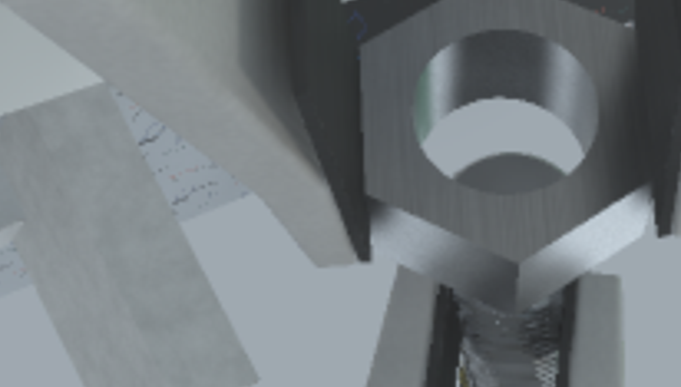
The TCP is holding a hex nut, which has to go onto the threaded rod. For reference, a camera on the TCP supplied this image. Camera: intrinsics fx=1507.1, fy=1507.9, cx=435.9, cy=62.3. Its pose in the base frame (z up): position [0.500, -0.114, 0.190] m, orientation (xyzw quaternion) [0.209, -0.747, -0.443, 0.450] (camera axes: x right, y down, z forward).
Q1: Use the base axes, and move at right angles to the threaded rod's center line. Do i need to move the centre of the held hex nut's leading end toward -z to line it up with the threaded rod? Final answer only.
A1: No
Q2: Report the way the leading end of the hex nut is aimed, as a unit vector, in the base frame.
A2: [-0.71, 0.66, 0.24]
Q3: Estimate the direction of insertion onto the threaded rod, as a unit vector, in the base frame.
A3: [-0.77, 0.60, 0.24]
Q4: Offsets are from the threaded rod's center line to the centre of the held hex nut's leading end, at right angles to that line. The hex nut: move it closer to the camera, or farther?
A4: Closer
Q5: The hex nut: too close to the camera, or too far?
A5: Too far
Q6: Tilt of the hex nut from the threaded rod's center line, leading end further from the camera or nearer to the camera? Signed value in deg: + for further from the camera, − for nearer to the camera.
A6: -2
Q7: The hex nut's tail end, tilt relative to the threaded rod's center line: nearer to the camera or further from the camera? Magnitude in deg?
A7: Further, 2°
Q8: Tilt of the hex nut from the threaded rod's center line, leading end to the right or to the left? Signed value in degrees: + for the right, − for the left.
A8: -4
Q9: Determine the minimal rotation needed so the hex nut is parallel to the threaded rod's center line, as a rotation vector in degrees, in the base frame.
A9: [1, -1, 5]
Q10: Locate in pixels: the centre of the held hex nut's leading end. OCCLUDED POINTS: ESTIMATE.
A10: [501, 173]
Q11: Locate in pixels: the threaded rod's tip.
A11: [510, 222]
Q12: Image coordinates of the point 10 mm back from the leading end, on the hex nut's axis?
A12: [504, 127]
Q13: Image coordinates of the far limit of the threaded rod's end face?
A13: [502, 154]
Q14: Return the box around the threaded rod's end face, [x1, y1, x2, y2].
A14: [437, 154, 583, 292]
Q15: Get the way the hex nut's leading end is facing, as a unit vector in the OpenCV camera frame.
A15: [0.01, 0.49, 0.87]
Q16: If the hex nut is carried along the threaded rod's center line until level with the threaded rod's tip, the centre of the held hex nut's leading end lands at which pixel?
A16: [503, 188]
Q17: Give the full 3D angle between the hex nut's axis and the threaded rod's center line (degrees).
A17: 5°
